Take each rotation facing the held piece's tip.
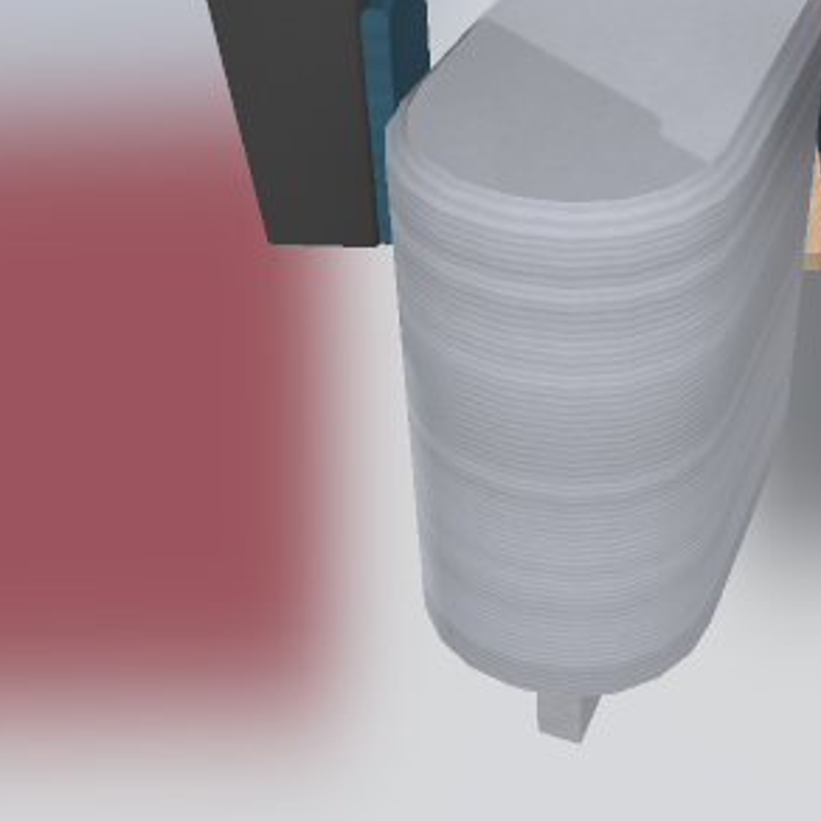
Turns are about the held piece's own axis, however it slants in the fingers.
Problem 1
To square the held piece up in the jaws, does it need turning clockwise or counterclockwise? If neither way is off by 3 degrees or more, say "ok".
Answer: Clockwise
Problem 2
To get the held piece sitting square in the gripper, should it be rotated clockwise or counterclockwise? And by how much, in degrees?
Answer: Clockwise, 18 degrees
